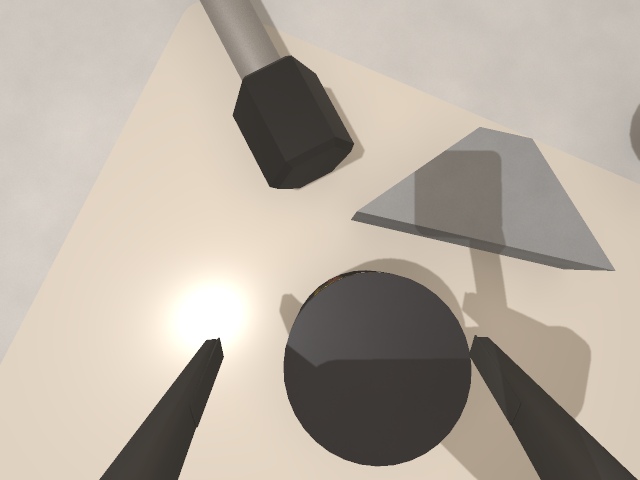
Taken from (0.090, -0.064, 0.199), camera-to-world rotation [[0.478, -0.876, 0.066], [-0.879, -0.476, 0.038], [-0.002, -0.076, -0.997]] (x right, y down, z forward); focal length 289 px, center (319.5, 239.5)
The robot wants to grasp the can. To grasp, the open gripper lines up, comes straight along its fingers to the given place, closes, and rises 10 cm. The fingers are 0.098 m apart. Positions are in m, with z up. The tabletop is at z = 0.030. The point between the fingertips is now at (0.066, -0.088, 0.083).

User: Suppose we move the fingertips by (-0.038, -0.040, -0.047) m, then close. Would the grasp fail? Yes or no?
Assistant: Yes

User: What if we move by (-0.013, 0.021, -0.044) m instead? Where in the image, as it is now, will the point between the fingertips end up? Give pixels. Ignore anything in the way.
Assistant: (294, 325)

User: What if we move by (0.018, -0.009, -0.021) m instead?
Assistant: (377, 308)

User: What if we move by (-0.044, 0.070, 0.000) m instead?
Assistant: (135, 358)
